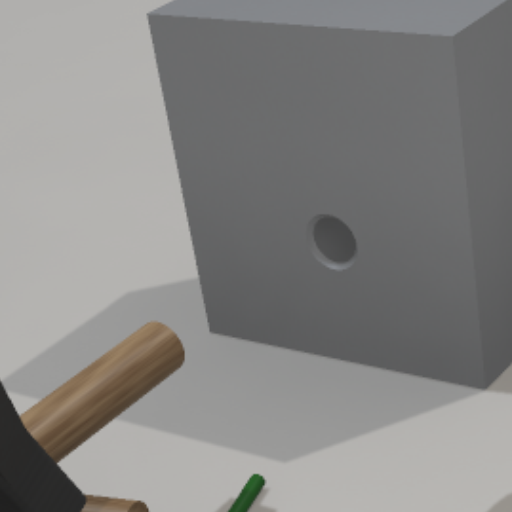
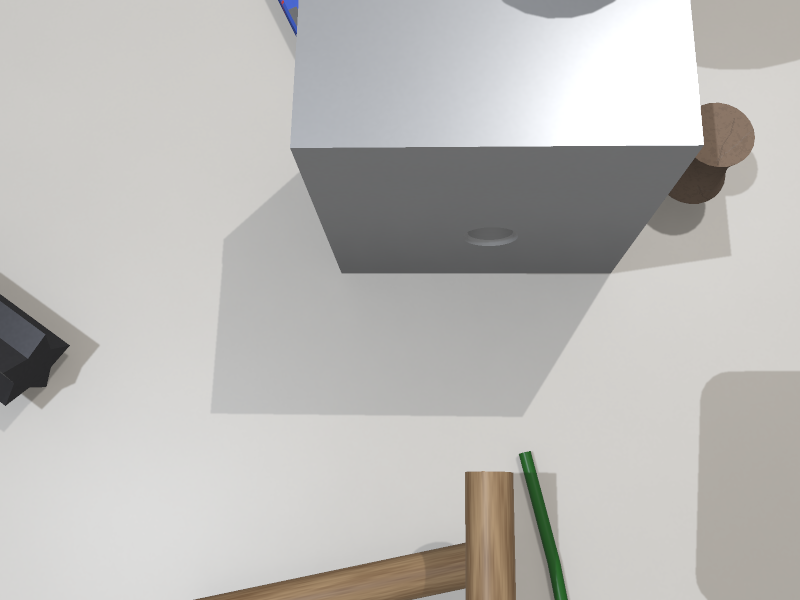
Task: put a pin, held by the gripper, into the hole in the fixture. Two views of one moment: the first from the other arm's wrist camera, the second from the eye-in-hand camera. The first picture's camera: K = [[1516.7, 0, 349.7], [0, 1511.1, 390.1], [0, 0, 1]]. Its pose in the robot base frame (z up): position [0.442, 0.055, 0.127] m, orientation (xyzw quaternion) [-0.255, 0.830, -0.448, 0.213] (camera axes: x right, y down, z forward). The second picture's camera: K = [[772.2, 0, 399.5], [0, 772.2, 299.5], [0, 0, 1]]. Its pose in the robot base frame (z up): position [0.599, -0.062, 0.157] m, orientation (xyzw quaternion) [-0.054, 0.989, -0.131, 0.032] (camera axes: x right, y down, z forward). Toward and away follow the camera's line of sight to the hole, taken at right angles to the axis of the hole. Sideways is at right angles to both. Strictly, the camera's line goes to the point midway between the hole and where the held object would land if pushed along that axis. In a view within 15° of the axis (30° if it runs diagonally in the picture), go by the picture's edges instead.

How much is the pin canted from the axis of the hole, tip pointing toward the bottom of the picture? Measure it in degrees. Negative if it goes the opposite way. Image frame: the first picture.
0
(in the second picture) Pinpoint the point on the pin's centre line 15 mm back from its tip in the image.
(490, 568)
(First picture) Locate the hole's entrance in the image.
(331, 242)
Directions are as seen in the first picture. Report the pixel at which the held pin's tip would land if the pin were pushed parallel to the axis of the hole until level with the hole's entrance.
(323, 224)
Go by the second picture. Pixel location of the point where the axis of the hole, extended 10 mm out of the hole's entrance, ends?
(491, 289)
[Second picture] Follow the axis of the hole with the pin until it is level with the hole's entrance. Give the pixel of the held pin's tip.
(485, 231)
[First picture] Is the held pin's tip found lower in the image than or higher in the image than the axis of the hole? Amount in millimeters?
higher, 3.0 mm
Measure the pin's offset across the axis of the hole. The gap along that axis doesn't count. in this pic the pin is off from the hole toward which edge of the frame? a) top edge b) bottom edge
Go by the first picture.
a
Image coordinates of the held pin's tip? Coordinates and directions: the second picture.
(489, 472)
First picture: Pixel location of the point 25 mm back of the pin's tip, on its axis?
(45, 434)
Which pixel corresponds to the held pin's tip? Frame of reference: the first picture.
(162, 346)
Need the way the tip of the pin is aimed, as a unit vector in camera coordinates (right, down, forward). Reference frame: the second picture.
[0.02, -0.97, 0.26]
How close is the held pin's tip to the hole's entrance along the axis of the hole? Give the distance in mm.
42.2 mm
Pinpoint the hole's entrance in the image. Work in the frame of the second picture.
(490, 236)
